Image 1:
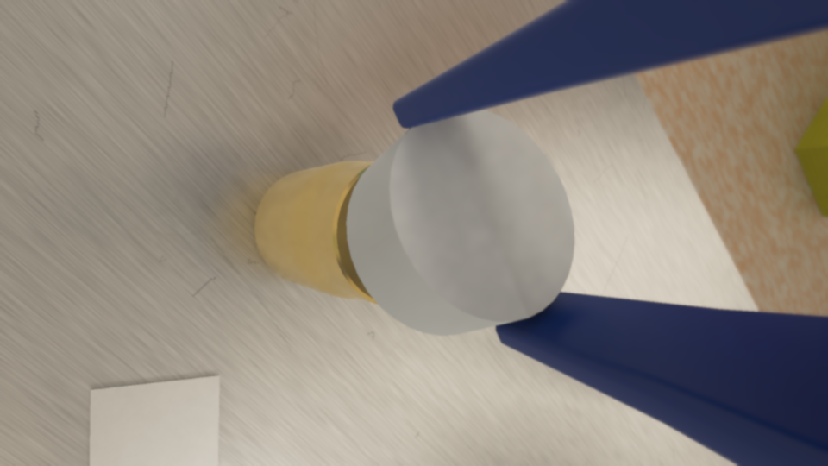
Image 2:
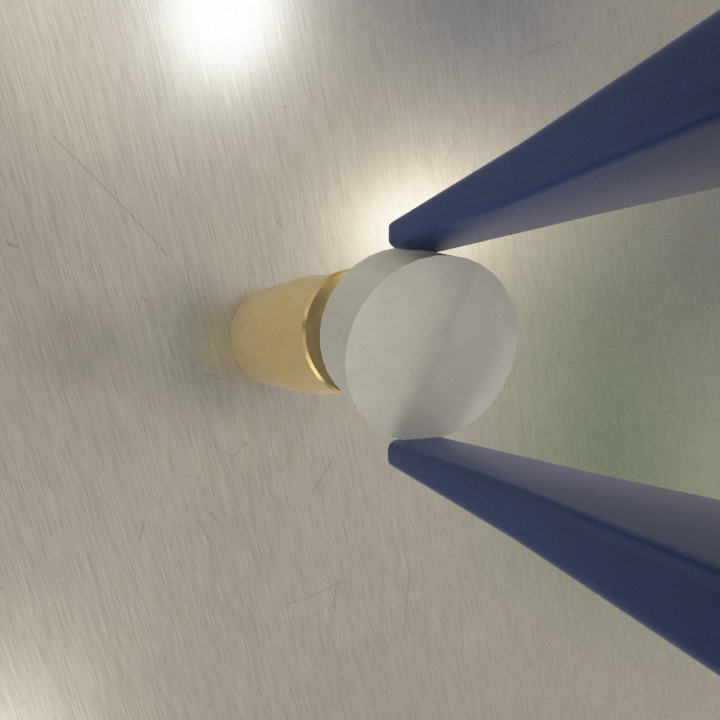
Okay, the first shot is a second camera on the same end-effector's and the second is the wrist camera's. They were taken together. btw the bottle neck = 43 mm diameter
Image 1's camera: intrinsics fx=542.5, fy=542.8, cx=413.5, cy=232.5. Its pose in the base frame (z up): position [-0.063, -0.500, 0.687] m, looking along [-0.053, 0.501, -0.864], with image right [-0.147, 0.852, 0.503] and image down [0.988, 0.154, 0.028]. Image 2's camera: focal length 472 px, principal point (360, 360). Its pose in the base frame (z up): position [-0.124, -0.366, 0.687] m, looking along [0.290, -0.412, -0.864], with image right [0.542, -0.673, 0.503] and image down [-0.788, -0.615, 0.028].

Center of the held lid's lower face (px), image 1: (436, 237)
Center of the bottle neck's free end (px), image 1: (404, 232)
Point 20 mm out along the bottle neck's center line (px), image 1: (443, 235)
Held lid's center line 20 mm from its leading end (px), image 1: (483, 212)
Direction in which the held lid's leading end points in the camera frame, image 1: [-0.48, 0.28, 0.83]
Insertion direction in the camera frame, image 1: [-0.50, -0.03, 0.86]
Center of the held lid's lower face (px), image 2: (399, 331)
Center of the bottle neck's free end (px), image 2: (362, 333)
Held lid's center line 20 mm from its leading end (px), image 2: (431, 350)
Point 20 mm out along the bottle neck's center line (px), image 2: (397, 331)
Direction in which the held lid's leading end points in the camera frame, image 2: [-0.35, -0.30, 0.89]
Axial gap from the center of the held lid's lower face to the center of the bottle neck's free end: 18.9 mm
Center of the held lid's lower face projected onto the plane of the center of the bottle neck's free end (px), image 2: (366, 333)
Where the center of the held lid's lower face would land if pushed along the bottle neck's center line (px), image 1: (400, 235)
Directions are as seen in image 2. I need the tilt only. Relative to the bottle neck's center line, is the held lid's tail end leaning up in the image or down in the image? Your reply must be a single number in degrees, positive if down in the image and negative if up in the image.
15
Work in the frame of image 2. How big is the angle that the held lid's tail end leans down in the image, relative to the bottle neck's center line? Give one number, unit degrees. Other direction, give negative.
15
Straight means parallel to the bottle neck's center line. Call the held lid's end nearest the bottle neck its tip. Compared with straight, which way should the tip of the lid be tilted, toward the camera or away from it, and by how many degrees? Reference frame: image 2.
Toward the camera, 10°
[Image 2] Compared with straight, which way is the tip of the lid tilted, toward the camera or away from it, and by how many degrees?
Away from the camera, 10°
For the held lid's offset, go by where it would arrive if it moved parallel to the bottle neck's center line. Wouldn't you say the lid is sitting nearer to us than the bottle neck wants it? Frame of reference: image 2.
No
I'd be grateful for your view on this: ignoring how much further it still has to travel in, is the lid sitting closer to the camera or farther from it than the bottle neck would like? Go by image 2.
farther
